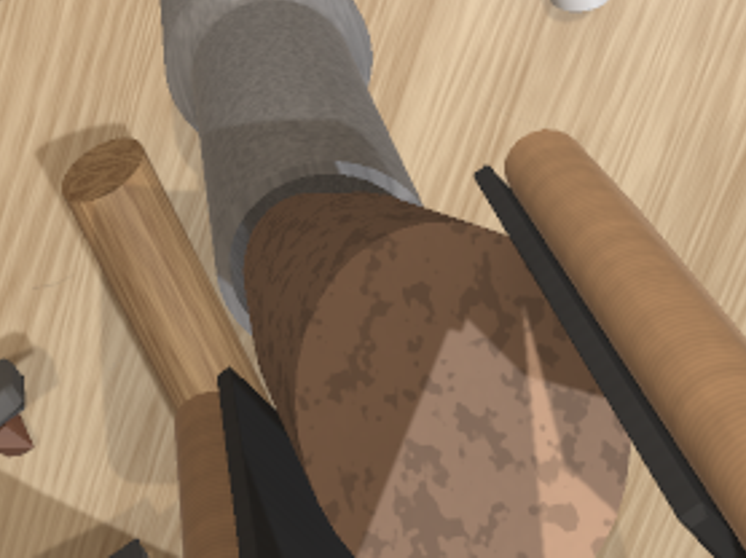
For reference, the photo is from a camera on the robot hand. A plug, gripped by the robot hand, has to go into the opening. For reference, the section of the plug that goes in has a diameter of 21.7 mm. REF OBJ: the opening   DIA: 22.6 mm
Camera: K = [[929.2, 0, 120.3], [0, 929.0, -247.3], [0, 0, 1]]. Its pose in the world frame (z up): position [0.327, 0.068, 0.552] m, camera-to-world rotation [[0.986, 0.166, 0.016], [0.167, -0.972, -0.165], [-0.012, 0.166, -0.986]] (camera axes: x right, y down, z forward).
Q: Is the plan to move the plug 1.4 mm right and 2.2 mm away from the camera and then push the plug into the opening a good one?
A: Not yet. Tilt the plug's tail end 10 degrees left and 26 degrees away from the camera, pivoting on its tip. Then make that move, and guide it straight in.
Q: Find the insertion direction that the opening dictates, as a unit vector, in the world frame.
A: [0.00, 0.00, -1.00]
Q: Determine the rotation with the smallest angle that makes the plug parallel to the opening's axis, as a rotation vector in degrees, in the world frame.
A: [28, 2, 0]
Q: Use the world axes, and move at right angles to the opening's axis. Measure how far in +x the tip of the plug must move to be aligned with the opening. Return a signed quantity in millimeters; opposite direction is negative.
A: 2.3
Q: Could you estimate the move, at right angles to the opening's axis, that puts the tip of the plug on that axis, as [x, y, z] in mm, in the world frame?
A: [2.3, -1.4, 0.0]
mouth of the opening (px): [327, 262]
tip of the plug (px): [317, 274]
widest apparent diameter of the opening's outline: 196 px
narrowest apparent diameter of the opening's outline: 173 px
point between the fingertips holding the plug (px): [403, 325]
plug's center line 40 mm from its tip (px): [453, 399]
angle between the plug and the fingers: 29 degrees
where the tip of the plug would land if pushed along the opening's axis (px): [310, 249]
